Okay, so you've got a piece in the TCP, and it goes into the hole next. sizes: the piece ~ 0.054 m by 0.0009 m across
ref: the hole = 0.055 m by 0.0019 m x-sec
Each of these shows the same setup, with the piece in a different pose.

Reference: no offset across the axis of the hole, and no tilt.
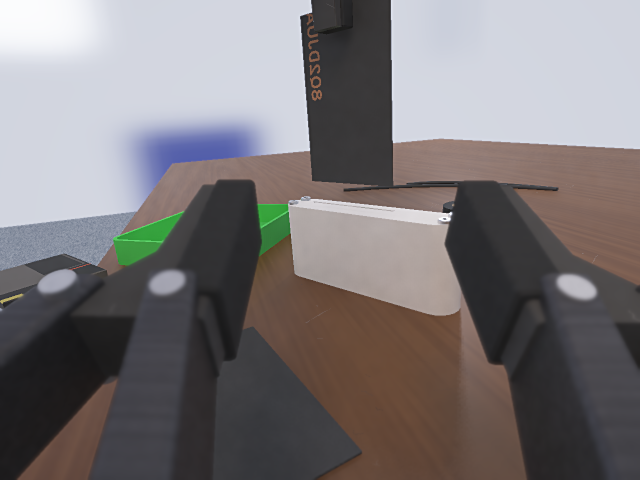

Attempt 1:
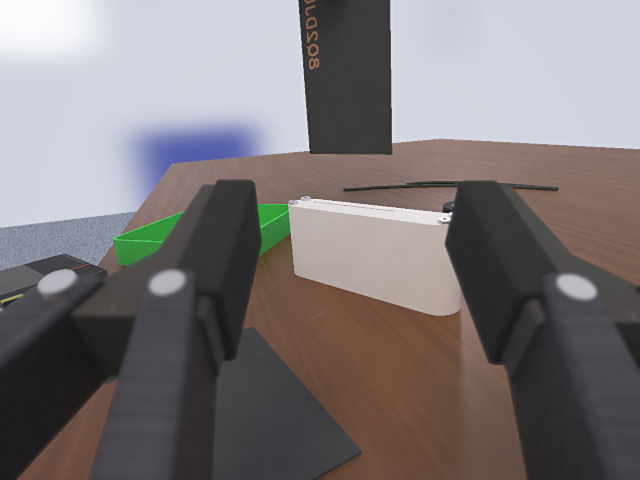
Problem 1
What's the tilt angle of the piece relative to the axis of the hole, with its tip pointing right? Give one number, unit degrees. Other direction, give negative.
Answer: 0.0
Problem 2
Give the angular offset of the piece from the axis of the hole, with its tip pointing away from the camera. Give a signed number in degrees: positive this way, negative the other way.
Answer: 0.0
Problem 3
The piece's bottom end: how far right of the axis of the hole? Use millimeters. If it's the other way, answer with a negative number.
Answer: -0.3
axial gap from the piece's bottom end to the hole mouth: 28.0 mm

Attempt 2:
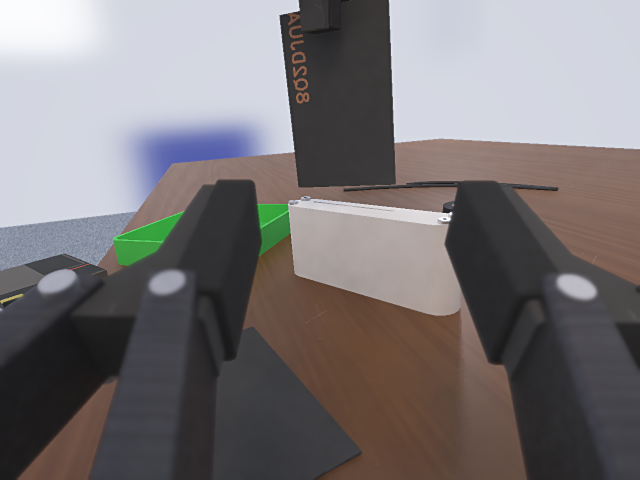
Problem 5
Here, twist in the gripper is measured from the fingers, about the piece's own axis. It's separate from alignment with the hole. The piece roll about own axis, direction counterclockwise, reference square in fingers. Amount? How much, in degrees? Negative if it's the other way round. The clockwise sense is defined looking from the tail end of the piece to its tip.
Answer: 19.7
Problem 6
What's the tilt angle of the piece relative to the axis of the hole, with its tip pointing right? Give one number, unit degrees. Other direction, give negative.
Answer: 1.5
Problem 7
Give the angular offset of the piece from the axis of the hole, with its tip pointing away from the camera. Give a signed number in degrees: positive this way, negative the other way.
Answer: 0.2
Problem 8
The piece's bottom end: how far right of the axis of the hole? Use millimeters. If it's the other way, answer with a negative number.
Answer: -2.4
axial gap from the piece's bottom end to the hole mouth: 11.6 mm

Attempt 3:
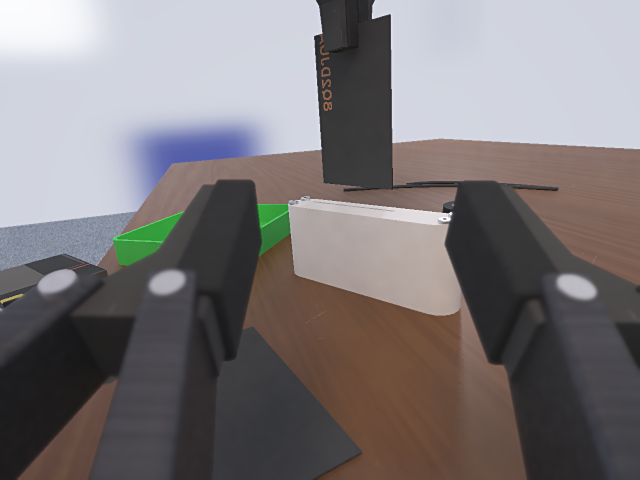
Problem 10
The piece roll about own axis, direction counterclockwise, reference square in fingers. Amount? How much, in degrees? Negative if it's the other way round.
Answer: 0.0
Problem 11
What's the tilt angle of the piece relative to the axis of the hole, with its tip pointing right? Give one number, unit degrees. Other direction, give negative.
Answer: 0.0
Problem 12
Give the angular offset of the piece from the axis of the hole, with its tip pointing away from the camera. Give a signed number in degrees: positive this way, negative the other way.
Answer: 0.0
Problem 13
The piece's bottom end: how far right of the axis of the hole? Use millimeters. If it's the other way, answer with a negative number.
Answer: 3.4
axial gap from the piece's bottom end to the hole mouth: 6.9 mm

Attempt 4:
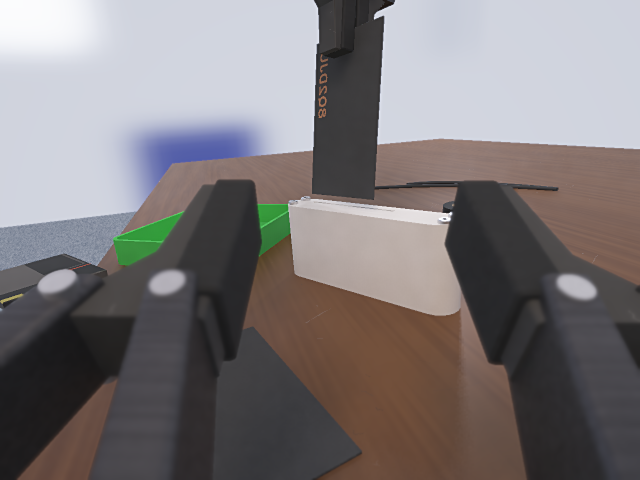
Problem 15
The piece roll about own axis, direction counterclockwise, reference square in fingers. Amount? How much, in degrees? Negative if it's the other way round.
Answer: 0.0
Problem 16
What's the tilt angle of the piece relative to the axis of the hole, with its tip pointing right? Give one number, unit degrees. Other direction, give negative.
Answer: -5.5
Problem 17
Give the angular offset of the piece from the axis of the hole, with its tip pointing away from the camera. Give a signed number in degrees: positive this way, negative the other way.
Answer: -8.5
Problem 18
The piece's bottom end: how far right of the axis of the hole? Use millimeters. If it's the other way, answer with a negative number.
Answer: -5.6
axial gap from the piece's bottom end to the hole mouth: 4.8 mm
